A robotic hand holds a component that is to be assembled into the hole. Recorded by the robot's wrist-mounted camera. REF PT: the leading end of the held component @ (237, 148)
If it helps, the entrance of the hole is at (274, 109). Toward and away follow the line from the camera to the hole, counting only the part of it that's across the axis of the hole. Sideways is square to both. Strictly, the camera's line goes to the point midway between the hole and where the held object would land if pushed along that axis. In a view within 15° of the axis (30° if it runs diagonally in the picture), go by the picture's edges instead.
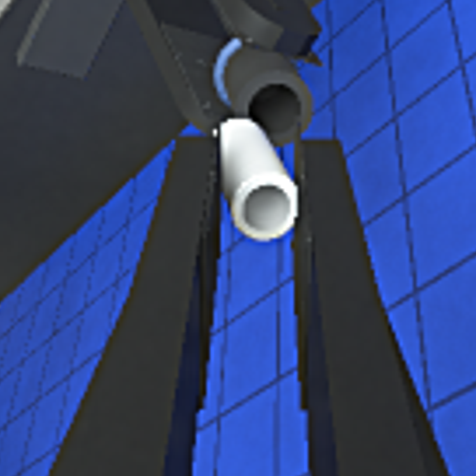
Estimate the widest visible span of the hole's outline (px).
54
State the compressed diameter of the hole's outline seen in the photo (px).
50
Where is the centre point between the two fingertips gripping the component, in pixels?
(257, 181)
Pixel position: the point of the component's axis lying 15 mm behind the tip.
(257, 188)
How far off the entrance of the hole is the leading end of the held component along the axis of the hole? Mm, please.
20.0 mm
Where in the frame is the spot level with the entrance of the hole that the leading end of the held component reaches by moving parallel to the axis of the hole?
(224, 106)
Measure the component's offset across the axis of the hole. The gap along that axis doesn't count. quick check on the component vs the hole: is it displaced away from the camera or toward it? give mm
toward the camera, 4.3 mm
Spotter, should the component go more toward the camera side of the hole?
No
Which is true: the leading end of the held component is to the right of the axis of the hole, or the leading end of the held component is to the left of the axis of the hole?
Left
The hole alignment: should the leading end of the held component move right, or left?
Right
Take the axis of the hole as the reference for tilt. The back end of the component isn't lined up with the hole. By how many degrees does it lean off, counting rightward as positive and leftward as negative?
+3°
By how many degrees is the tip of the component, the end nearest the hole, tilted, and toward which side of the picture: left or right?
3° to the left
